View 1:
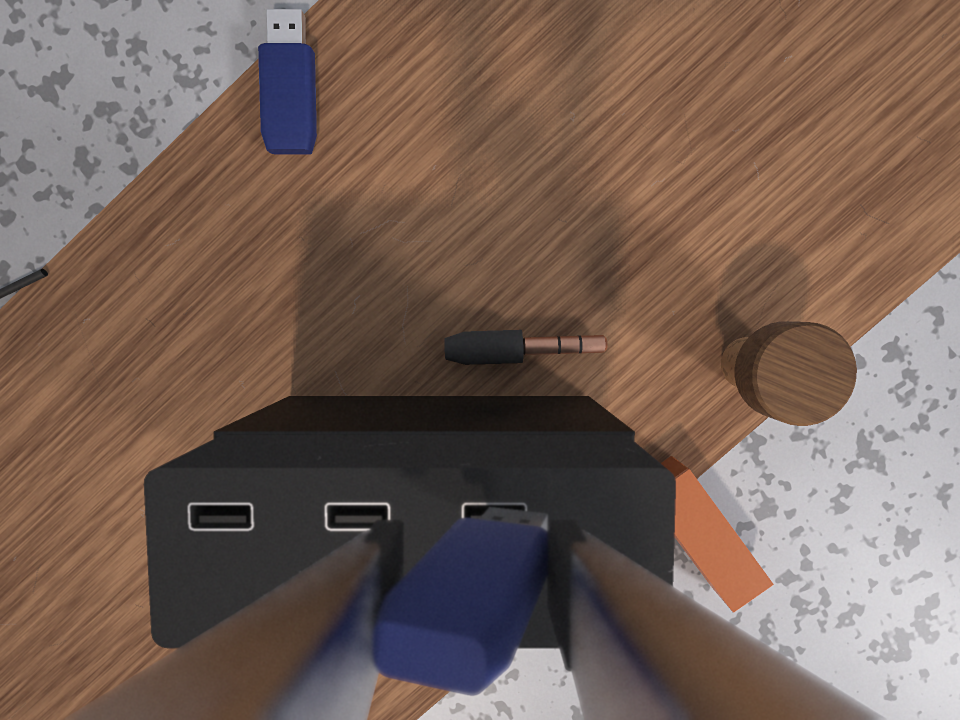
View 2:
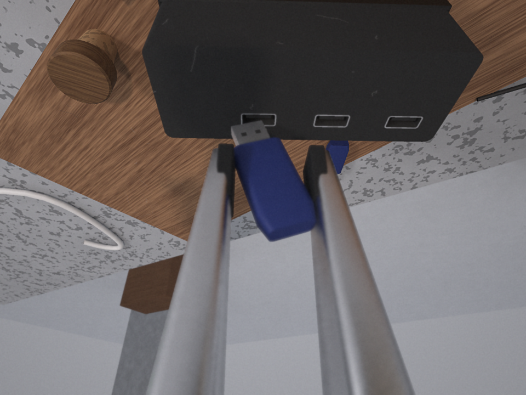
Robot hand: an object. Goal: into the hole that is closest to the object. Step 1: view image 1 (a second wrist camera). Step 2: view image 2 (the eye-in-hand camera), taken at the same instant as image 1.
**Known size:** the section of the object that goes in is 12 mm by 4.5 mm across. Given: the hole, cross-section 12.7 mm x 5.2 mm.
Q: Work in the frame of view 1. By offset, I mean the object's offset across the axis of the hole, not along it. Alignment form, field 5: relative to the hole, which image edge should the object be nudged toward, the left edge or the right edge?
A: Left edge
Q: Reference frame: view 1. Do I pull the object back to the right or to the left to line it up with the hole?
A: left
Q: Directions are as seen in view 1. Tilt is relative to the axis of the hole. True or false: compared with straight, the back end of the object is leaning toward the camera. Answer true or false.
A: true
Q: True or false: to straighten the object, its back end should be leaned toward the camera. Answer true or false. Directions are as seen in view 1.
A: false
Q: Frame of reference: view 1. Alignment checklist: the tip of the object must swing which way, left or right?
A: left
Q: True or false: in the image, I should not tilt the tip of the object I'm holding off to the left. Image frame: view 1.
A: False
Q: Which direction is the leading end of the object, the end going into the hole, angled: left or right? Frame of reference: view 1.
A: right
